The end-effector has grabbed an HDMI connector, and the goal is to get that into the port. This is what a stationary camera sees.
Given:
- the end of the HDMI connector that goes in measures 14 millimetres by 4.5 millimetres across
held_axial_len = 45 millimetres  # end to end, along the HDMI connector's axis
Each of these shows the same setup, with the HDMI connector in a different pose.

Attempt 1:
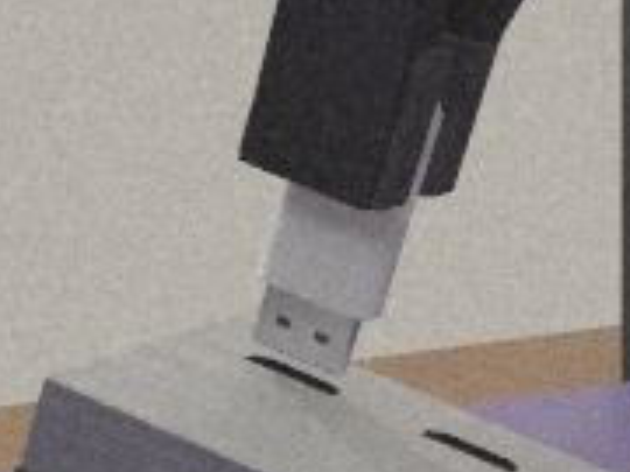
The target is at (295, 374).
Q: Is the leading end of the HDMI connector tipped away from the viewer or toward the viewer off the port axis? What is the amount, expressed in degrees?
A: 0°

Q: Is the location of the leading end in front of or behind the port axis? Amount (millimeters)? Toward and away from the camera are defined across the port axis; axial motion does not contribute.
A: 0.0 mm

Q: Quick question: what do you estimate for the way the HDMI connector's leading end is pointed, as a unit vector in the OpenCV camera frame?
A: [-0.31, 0.92, 0.25]

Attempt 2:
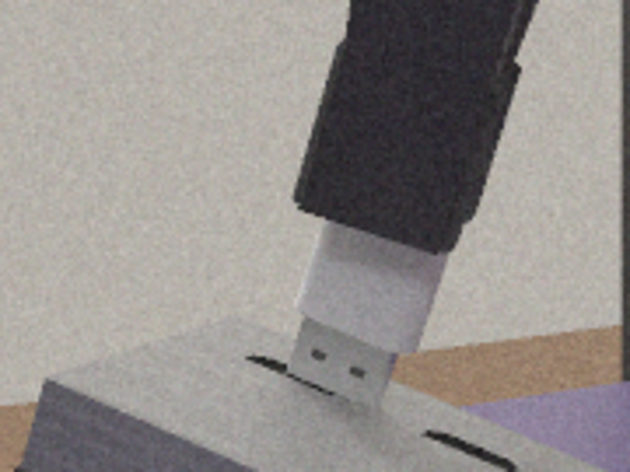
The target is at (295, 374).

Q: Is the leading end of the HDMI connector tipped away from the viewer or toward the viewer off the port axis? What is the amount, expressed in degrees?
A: toward, 2°

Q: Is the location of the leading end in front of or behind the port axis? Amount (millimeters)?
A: in front, 2.4 mm

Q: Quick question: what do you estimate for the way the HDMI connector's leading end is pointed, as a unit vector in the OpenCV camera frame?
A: [-0.33, 0.92, 0.20]

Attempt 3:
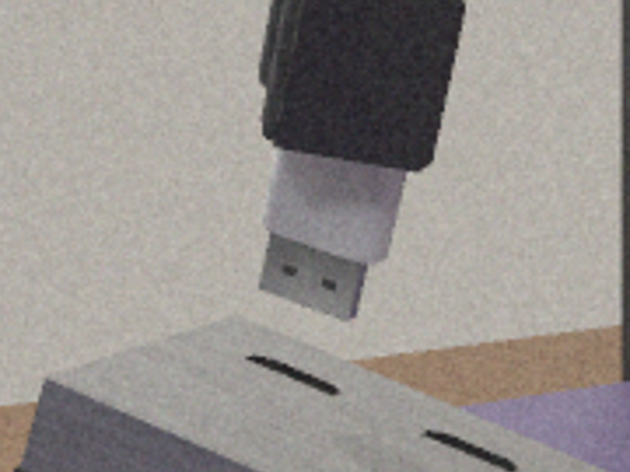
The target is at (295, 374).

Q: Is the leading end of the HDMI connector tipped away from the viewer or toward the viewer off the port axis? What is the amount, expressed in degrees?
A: away, 3°

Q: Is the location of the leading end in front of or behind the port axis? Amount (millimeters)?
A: in front, 1.9 mm

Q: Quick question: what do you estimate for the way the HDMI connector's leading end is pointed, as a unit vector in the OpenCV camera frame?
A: [-0.25, 0.92, 0.30]

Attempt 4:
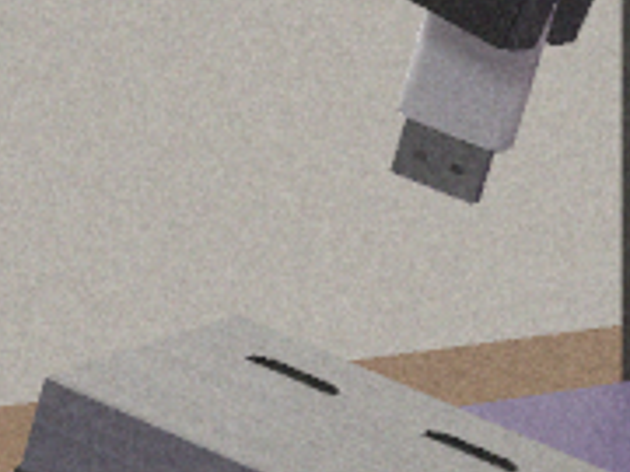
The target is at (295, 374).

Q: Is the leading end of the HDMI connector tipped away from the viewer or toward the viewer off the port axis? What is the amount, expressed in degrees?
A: away, 1°

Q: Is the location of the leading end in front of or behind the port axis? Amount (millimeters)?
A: behind, 28.8 mm

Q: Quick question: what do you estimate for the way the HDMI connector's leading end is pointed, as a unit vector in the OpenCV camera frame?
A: [-0.31, 0.92, 0.26]

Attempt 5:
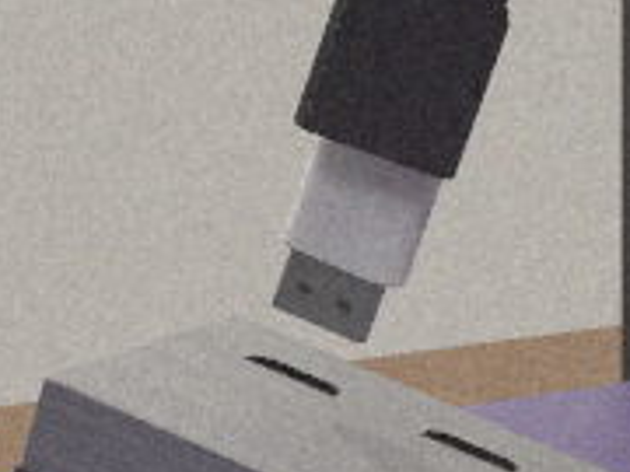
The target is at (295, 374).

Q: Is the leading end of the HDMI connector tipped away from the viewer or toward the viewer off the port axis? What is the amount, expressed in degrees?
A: toward, 6°

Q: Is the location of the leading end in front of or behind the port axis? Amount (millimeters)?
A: in front, 2.6 mm

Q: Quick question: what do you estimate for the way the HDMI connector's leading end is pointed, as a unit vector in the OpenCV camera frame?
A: [-0.35, 0.93, 0.15]

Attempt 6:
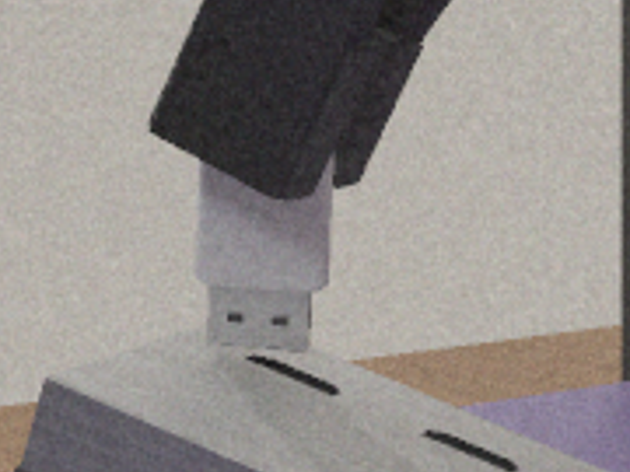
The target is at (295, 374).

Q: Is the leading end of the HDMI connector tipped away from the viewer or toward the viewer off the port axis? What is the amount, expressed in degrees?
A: away, 1°

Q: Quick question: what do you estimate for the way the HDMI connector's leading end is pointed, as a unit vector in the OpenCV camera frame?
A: [-0.08, 0.95, 0.30]

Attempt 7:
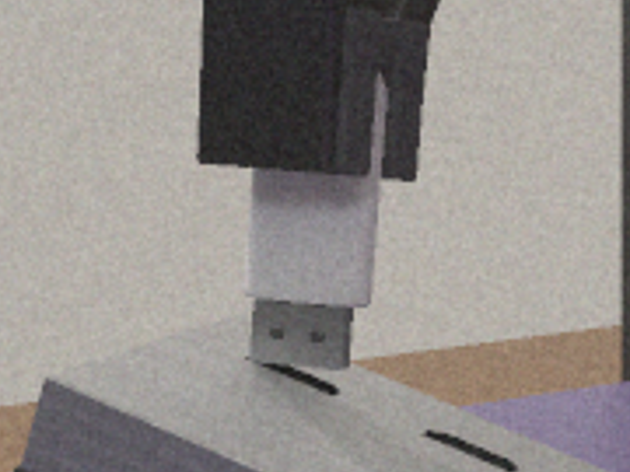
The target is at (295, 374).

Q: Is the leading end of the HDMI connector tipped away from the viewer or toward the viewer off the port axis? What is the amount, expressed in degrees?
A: toward, 14°

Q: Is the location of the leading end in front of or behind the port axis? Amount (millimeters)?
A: in front, 2.0 mm

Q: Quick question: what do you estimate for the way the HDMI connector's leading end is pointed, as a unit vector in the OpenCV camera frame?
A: [-0.08, 1.00, 0.04]

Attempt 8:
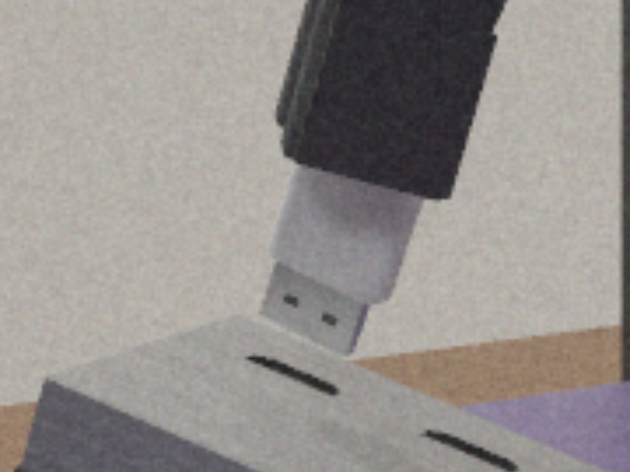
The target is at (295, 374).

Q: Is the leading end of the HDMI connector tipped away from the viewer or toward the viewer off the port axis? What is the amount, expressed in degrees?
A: away, 6°

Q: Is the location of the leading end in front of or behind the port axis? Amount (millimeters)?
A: in front, 4.2 mm

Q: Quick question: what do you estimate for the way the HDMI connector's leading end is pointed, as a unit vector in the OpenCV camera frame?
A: [-0.34, 0.88, 0.35]
